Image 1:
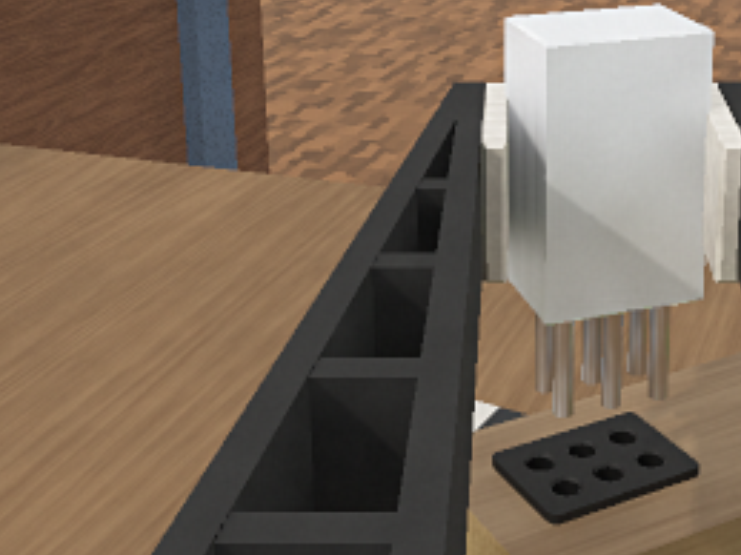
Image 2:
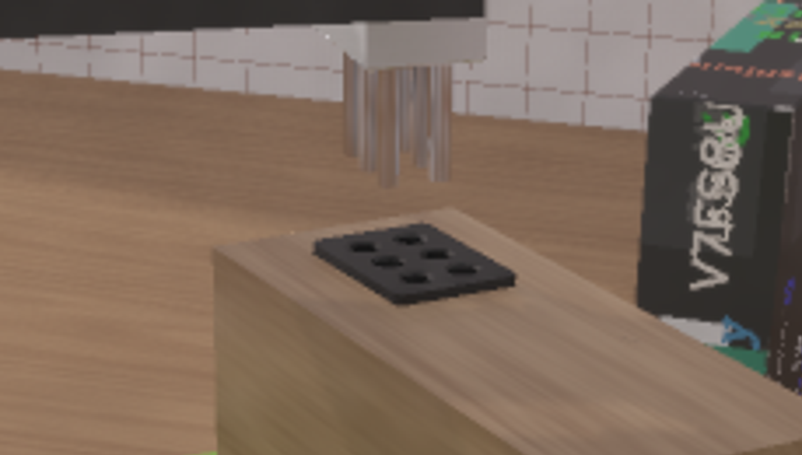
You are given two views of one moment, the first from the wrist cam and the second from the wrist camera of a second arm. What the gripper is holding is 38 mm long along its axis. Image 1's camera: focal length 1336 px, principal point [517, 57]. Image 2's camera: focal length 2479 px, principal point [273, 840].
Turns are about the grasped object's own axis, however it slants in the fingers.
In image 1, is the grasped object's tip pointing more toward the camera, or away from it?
Away

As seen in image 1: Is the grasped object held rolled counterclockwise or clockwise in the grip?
Counterclockwise
